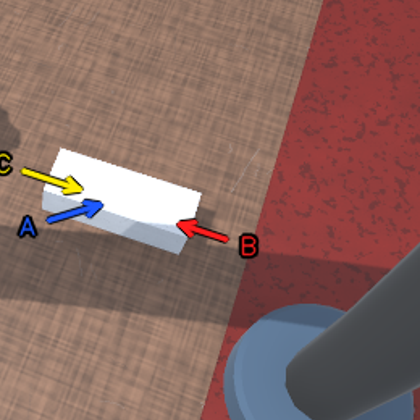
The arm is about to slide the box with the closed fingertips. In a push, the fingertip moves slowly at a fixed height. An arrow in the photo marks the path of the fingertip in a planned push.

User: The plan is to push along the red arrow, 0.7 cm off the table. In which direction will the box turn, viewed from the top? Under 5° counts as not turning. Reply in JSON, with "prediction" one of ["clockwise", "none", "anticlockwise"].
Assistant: {"prediction": "none"}
